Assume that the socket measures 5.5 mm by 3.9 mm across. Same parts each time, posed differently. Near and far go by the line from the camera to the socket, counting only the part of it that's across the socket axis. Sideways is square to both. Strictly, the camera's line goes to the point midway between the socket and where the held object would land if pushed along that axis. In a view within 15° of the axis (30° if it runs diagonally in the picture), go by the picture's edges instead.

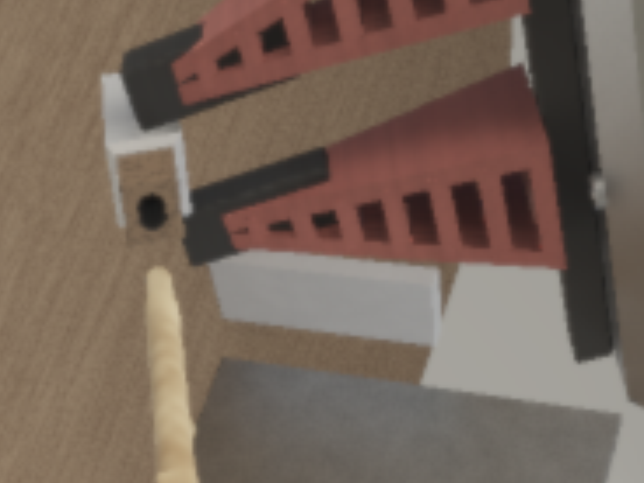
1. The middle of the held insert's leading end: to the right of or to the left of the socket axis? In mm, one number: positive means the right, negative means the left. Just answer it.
0.0

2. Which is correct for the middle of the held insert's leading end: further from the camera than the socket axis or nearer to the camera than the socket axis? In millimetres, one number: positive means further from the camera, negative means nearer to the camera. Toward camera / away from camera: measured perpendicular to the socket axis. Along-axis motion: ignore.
0.0

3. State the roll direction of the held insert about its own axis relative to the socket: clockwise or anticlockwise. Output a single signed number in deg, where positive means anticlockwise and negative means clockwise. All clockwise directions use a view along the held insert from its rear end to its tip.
0

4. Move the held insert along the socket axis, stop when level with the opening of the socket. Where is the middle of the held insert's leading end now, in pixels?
(152, 212)

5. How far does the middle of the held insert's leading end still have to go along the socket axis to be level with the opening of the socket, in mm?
20.0 mm

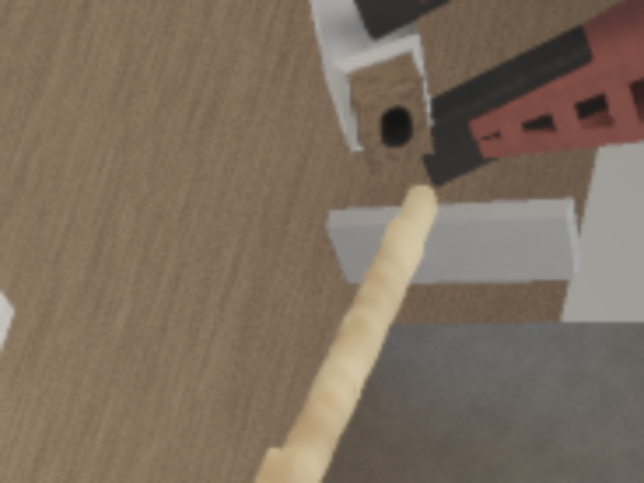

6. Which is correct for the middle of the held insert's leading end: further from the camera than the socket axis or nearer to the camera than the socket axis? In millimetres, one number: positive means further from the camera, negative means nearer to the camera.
1.4

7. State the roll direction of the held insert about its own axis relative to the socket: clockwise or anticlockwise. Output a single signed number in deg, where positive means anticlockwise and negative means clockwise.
1

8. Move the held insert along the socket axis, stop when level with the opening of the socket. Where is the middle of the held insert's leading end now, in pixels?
(397, 137)

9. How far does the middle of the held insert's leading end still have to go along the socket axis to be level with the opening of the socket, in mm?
17.5 mm
